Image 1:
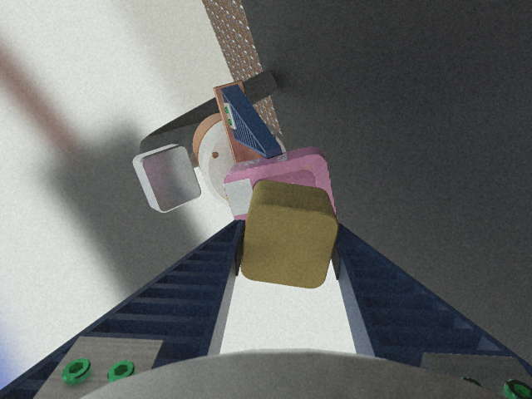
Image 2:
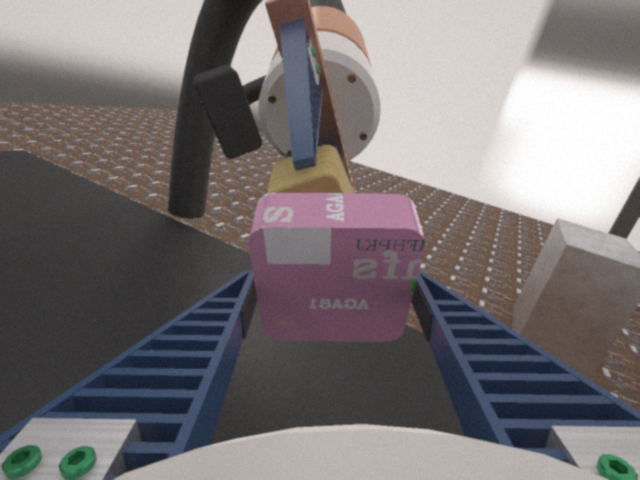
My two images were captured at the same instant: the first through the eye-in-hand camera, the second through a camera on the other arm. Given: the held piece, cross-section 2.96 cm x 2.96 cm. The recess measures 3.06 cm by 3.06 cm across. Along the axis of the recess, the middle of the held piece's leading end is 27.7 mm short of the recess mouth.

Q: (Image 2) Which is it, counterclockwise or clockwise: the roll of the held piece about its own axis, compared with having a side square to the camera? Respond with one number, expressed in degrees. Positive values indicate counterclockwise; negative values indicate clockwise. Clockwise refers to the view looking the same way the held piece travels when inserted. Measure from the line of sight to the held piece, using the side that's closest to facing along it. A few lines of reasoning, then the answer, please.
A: Across its leading end, its midline runs from x=279, y=224 to x=346, y=203
Square to the camera, that would run from x=275, y=211 to x=348, y=215
So it's rolled about 25° clockwise
Answer: -25
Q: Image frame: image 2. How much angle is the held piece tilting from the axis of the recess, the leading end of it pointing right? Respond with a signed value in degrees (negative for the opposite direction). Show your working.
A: Leading end at x=312, y=213
20 mm back along its center line: x=313, y=185
If it were straight, that would be at x=313, y=185
The difference has a component of 0.0 px left
At about 2.31 px/mm, that's 0.0 / 2.31 = 0.0 mm
Its back end leans asin(0.0 / 20) = 0° that way
Answer: 0
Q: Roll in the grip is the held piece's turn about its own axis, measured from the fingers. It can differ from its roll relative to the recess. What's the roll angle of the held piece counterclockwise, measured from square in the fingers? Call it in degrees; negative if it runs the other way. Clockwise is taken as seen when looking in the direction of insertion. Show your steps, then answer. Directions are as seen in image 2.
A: Across its leading end, its midline runs from x=279, y=224 to x=346, y=203
Square in the fingers, that would run from x=277, y=220 to x=347, y=206
So it's rolled about 7° clockwise
Answer: -7
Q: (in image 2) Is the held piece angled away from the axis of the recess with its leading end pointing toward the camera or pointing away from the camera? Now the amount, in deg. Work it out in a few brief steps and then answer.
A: Leading end at x=312, y=213
20 mm back along its center line: x=313, y=185
If it were straight, that would be at x=313, y=185
The difference has a component of 0.0 px away from the camera
At about 1.96 px/mm, that's 0.0 / 1.96 = 0.0 mm
Its back end leans asin(0.0 / 20) = 0° that way
Answer: 0°
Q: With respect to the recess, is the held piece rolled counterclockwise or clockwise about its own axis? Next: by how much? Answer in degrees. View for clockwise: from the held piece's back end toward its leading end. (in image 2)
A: Clockwise, 22°
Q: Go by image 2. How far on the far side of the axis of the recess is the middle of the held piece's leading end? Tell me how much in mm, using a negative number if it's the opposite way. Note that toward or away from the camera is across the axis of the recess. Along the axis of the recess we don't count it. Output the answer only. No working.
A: 0.4
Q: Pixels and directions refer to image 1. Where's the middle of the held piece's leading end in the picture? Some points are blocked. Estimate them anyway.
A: x=286, y=217
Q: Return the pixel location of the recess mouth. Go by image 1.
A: x=288, y=203
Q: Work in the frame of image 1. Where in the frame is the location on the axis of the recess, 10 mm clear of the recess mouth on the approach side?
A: x=288, y=212
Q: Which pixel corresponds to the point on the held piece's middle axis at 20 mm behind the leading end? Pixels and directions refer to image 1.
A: x=287, y=243
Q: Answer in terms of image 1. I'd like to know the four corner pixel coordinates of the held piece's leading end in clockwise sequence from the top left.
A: x=256, y=179, x=329, y=190, x=314, y=253, x=247, y=243
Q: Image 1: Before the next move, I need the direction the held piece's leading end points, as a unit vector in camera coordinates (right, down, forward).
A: [0.05, -0.39, 0.92]
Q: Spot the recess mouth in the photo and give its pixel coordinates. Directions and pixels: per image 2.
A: x=326, y=263
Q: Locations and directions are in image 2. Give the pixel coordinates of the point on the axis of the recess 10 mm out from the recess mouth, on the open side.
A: x=327, y=243
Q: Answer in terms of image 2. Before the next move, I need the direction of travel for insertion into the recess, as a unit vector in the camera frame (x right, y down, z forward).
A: [-0.01, 0.66, -0.75]
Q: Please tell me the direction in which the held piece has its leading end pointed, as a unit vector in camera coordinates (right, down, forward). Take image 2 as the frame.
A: [-0.01, 0.66, -0.75]
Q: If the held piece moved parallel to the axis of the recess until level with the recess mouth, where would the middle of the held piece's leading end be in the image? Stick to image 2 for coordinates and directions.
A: x=309, y=263
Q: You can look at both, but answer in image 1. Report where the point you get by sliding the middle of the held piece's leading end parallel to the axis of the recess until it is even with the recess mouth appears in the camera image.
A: x=286, y=192
